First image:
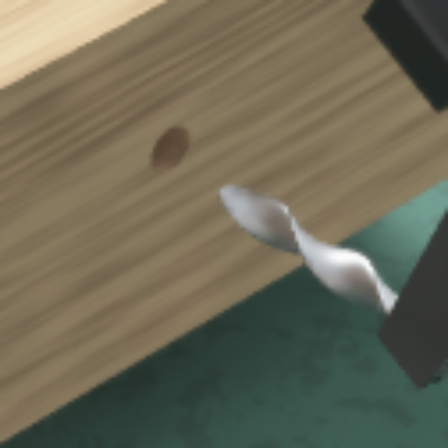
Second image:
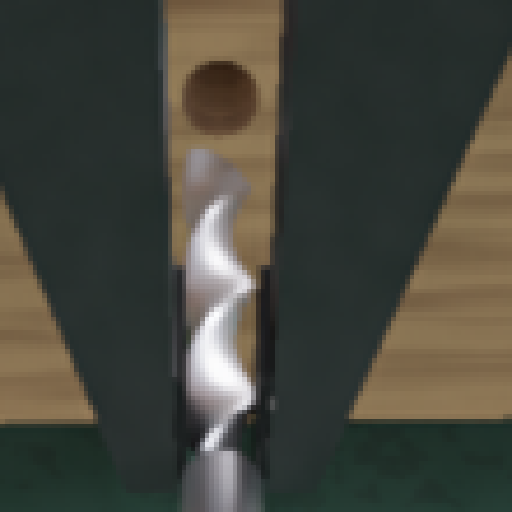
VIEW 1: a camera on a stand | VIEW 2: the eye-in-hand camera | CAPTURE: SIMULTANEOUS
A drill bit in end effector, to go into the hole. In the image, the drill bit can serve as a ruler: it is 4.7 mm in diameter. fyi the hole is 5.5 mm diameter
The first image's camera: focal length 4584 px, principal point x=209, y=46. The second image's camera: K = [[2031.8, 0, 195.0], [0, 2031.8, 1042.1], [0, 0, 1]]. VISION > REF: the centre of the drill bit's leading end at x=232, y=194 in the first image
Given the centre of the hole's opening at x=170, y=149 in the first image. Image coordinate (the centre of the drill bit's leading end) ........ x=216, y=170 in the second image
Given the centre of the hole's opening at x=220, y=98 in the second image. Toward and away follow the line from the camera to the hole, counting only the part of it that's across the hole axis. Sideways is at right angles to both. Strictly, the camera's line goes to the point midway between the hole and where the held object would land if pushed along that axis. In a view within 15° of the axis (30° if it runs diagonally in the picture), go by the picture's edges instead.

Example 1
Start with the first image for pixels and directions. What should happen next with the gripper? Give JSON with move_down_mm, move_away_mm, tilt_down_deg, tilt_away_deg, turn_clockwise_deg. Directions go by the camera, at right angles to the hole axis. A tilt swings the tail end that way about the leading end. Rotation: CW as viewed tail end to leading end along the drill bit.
{"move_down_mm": -0.3, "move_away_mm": 0.2, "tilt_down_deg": 0, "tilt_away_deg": 0, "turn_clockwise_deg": 0}
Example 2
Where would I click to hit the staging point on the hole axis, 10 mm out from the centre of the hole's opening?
x=237, y=194
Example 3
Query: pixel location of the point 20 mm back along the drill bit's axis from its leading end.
x=371, y=289
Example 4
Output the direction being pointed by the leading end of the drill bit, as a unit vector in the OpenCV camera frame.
[-0.68, -0.45, 0.57]
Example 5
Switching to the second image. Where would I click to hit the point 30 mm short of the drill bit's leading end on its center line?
x=220, y=440
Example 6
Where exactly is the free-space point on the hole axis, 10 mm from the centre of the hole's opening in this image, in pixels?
x=221, y=173
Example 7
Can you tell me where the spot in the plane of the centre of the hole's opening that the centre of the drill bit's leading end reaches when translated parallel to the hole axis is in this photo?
x=214, y=98
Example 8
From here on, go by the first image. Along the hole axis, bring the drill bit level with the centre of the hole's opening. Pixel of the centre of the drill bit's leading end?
x=167, y=150
